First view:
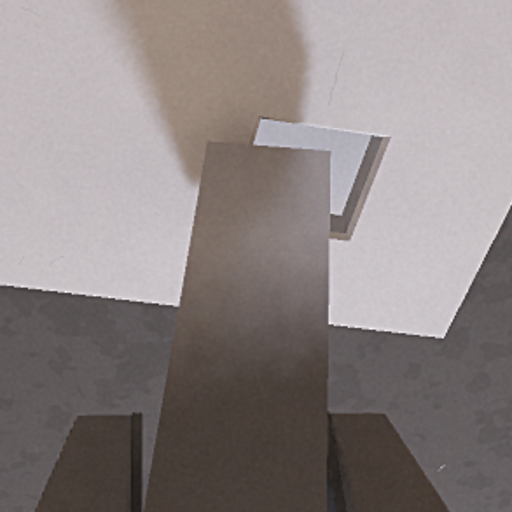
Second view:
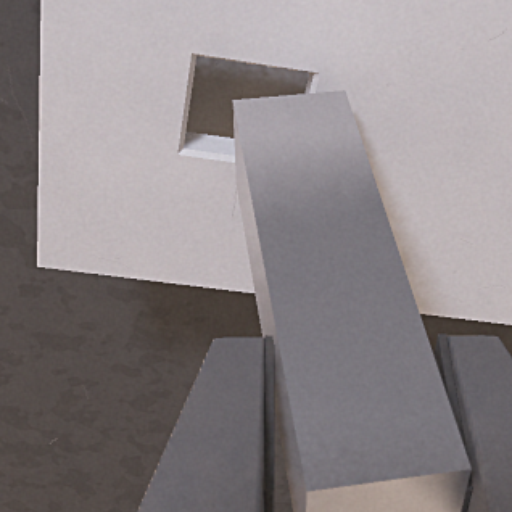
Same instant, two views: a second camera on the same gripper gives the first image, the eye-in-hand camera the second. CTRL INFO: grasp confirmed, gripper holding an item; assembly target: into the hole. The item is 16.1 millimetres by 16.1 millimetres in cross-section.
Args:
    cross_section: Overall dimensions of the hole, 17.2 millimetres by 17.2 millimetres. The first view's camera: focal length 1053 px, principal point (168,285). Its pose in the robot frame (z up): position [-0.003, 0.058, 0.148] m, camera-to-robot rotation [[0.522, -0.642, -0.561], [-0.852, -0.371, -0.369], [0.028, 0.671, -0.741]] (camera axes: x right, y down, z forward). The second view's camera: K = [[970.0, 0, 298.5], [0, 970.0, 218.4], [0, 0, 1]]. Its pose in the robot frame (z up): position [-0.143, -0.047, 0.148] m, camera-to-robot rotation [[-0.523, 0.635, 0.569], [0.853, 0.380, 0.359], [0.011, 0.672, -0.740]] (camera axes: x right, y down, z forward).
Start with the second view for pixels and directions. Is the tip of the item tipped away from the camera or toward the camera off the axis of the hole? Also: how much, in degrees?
Toward, 1°
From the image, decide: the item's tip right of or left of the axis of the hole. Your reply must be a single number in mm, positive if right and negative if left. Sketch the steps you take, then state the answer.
Tip at (289,139), hole at (246,115)
Gap along the axis ≈ 4.6 mm
Pushed straight in, it lands at (288,121)
Its miss has a component of 42.5 px right
Scale that way ≈ 6.65 px/mm
Offset = 42.5 / 6.65 = 6.4 mm
Final answer: 6.4
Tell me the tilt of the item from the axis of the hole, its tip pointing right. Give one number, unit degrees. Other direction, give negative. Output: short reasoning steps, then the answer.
Tip at (289,139)
50 mm back along its center line: (358,421)
If it were straight, that would be at (290,419)
The difference has a component of 68.4 px right
At about 9.08 px/mm, that's 68.4 / 9.08 = 7.5 mm
Its rear end leans asin(7.5 / 50) = 9° that way, so its tip points left
Final answer: -9
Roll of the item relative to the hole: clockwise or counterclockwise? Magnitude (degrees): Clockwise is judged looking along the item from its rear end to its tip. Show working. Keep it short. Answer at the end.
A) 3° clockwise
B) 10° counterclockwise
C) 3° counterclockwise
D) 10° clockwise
Across its tip, its midline runs from (234,144) to (342,134)
Matched to the hole, that would run from (235,137) to (341,142)
So it's rolled about 10° counterclockwise
Final answer: B
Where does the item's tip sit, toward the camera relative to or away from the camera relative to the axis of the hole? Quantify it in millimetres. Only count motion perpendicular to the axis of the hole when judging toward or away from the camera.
Away, 0.9 mm
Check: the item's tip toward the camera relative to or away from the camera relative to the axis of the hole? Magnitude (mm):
Away, 0.9 mm
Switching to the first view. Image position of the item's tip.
(264,196)
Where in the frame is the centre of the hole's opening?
(306,182)
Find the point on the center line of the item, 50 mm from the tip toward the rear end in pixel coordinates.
(237,489)
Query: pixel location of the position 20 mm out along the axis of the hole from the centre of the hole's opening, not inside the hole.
(325,277)
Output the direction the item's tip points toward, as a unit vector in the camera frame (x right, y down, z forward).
[0.12, -0.65, 0.75]
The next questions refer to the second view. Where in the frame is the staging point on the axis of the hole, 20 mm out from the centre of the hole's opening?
(242,203)
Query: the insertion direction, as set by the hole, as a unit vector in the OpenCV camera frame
[-0.01, -0.67, 0.74]
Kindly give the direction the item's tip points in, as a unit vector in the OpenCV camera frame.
[-0.16, -0.68, 0.71]
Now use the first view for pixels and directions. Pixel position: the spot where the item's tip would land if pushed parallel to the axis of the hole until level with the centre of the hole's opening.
(261,176)
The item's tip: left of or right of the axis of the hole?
Left
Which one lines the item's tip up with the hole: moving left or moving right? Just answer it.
Right
